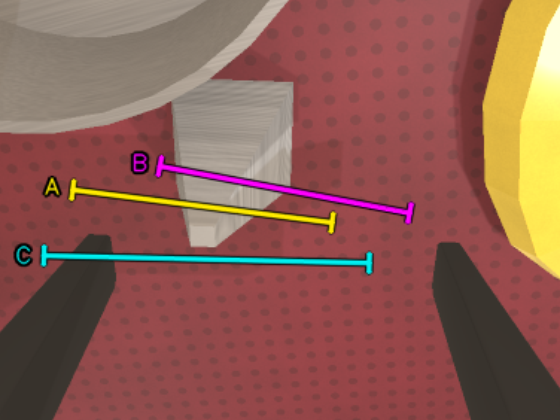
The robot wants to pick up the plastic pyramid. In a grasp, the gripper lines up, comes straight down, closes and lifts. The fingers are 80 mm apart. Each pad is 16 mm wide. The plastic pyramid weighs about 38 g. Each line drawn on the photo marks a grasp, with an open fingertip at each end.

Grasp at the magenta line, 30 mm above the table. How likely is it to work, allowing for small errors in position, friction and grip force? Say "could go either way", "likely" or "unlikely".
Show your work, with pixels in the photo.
Open fingertips: (159, 166) and (409, 213)
Way in: clear.
The fingers overlap it by 26 mm from their tips.
Width at the pads: 23 mm
Once gripped, the pads press on it about 20° from head-on.
Weight: about 38 g
Center of mass: (225, 157), 1 mm horizontally from the middle of where it's gripped
The pads can hold that.
Answer: likely
